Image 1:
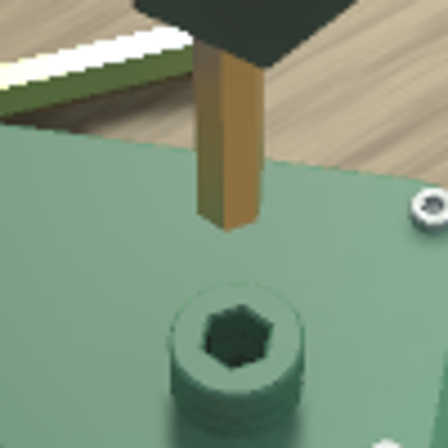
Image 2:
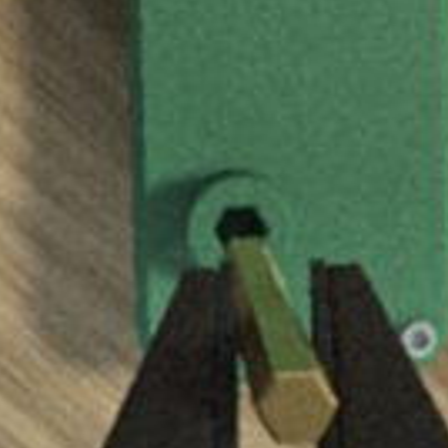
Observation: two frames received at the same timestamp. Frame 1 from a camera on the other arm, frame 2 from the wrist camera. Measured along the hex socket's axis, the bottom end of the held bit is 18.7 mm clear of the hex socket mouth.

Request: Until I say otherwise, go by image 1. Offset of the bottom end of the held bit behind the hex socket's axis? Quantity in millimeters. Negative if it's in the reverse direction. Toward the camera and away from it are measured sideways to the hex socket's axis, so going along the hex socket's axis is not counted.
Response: -0.4

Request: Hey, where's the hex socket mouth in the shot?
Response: (236, 337)

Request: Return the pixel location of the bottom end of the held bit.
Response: (230, 206)

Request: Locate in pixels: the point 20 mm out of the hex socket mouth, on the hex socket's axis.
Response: (237, 191)

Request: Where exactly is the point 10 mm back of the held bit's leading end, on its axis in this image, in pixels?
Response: (229, 121)

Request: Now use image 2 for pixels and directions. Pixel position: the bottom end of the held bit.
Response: (245, 262)

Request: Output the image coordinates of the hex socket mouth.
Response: (239, 231)

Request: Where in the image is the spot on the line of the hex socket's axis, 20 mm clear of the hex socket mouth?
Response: (251, 269)

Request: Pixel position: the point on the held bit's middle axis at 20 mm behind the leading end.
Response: (261, 309)

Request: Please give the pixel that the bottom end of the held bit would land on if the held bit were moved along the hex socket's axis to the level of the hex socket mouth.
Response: (234, 227)

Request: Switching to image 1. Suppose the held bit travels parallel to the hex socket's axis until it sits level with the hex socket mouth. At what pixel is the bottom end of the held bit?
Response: (230, 341)

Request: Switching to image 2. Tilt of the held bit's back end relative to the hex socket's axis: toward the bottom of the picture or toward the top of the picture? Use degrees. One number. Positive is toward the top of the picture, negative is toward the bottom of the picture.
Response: 0
